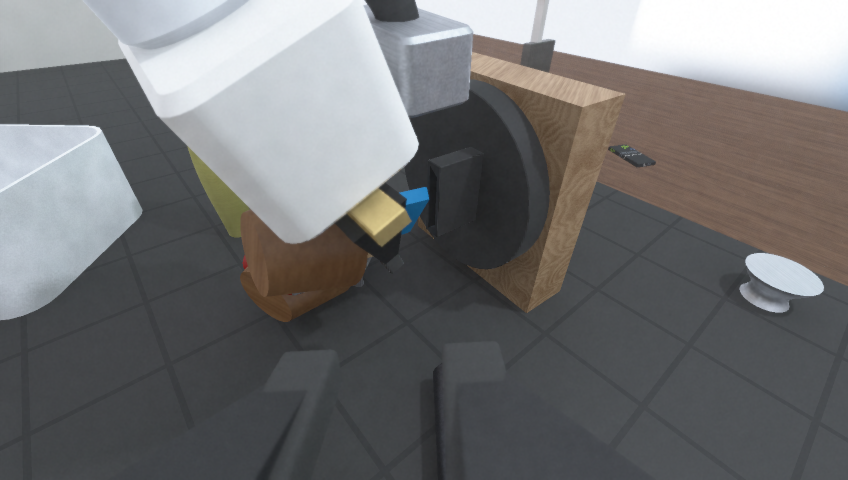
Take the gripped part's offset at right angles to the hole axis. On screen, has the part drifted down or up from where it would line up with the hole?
Down
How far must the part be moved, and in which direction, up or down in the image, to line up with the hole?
2.9 mm up
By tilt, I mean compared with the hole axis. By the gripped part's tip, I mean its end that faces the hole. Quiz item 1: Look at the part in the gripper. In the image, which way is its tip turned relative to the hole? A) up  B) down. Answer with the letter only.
B
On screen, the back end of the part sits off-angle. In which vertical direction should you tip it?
Down
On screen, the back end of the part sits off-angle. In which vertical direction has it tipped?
Up
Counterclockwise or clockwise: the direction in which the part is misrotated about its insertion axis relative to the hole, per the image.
clockwise
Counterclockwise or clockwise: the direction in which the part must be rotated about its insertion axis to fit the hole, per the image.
counterclockwise
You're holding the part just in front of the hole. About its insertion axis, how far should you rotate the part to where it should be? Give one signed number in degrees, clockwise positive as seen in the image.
-25°
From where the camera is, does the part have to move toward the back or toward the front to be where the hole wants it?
front
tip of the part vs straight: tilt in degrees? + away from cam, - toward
+5°
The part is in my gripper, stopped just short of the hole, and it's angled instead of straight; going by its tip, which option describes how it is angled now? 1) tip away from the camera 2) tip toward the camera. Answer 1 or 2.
1
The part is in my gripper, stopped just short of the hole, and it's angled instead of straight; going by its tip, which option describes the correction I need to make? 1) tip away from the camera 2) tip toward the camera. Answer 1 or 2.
2
